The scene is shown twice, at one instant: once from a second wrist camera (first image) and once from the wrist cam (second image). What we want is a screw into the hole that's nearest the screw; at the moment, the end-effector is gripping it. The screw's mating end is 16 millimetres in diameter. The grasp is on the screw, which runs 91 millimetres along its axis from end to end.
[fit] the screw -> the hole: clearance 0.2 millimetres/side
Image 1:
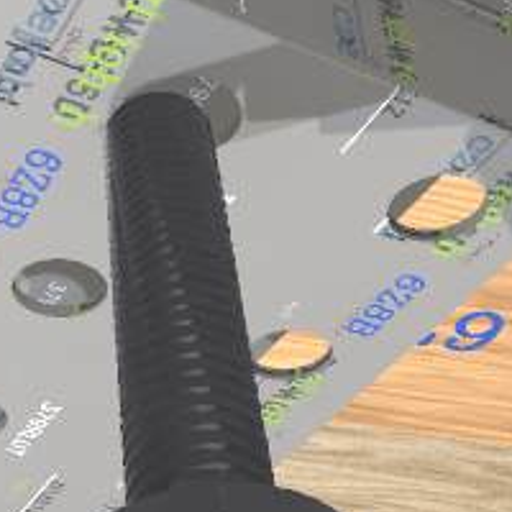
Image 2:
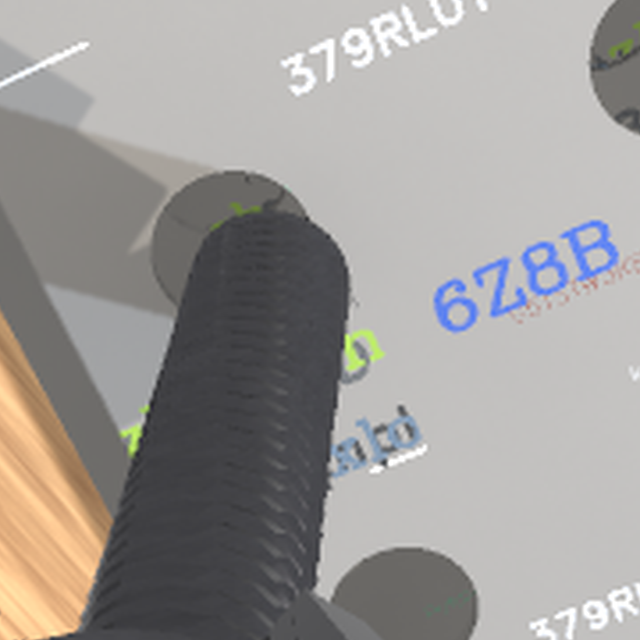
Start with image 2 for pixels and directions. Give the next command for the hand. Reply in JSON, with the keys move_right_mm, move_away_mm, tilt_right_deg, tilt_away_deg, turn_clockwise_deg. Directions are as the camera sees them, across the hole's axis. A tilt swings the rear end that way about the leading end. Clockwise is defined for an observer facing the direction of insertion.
{"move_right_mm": -3.2, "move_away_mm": -2.8, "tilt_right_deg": 10, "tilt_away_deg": -4, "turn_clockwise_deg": 0}
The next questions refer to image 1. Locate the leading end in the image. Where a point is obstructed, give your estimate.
(157, 134)
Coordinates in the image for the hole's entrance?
(186, 117)
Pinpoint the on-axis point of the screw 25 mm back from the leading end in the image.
(170, 245)
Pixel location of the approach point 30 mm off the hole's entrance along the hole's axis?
(191, 278)
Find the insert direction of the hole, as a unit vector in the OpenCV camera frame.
[-0.04, -0.75, 0.66]
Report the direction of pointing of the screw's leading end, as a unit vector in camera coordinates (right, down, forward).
[-0.10, -0.62, 0.78]
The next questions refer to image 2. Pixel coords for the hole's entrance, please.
(232, 250)
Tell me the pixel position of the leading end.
(271, 280)
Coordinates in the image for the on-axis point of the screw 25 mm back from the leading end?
(244, 407)
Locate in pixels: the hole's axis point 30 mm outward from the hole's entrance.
(250, 366)
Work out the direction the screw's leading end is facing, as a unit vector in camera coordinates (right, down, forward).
[0.16, -0.49, 0.86]
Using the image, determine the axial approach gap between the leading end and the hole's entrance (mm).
3.0
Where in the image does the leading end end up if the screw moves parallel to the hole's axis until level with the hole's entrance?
(269, 270)
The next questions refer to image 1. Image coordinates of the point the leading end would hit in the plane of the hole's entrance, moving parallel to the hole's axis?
(157, 120)
